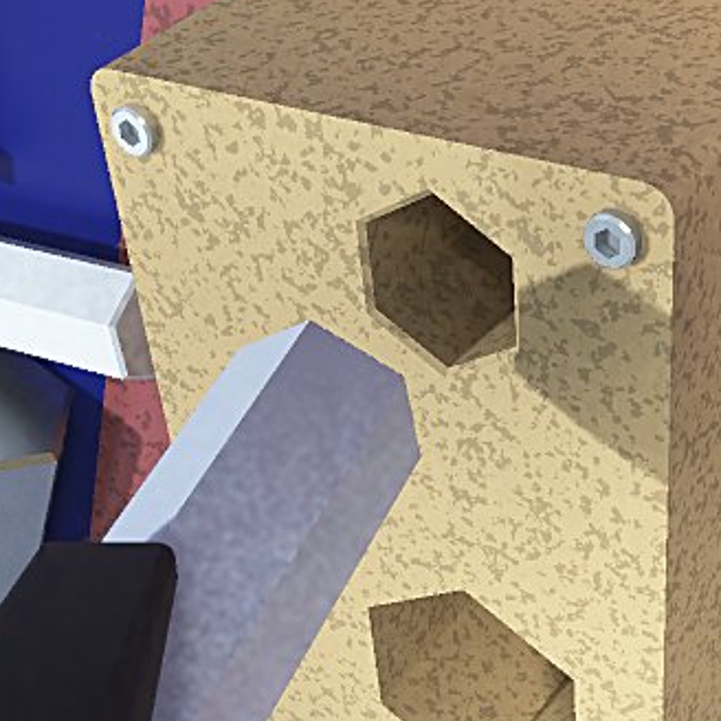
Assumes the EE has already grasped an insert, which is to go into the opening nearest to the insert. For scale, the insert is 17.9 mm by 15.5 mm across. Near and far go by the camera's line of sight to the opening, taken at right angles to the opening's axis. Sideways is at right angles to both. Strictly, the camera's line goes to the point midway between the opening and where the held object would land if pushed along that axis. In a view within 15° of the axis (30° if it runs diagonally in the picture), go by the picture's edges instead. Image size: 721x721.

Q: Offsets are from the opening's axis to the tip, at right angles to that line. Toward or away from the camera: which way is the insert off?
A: Toward the camera
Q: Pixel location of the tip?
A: [334, 397]
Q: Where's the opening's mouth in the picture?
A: [437, 287]
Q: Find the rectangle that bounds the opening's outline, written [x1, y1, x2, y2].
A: [362, 200, 512, 368]
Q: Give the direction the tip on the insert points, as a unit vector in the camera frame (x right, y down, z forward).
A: [0.37, -0.74, 0.55]
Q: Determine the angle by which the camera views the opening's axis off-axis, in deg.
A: 44°
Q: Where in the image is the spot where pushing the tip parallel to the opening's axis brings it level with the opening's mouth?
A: [463, 281]
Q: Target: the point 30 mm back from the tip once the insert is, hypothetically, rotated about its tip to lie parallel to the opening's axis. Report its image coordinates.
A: [108, 601]
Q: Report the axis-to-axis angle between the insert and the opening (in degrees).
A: 11°
